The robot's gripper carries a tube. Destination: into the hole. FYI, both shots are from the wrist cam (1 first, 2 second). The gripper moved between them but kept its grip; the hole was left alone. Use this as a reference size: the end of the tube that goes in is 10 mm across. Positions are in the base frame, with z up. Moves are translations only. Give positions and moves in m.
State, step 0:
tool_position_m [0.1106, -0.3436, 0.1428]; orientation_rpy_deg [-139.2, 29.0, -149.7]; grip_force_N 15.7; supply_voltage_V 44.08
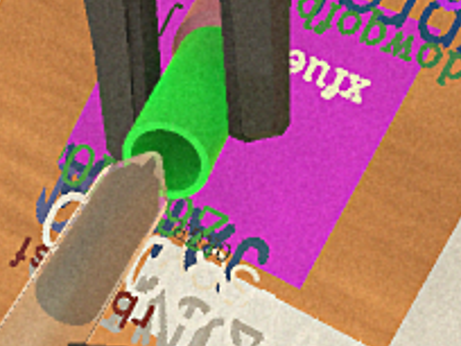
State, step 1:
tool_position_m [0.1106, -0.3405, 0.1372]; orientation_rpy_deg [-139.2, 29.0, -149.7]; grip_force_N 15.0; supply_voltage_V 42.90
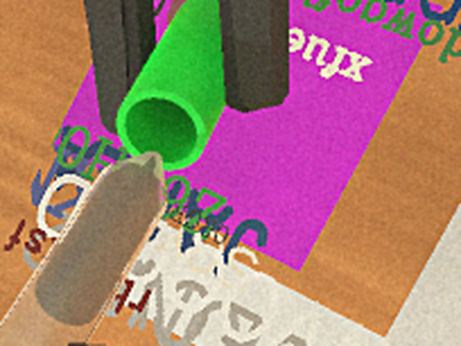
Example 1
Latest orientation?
[-139.2, 29.0, -149.7]
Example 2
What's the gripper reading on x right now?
0.1106
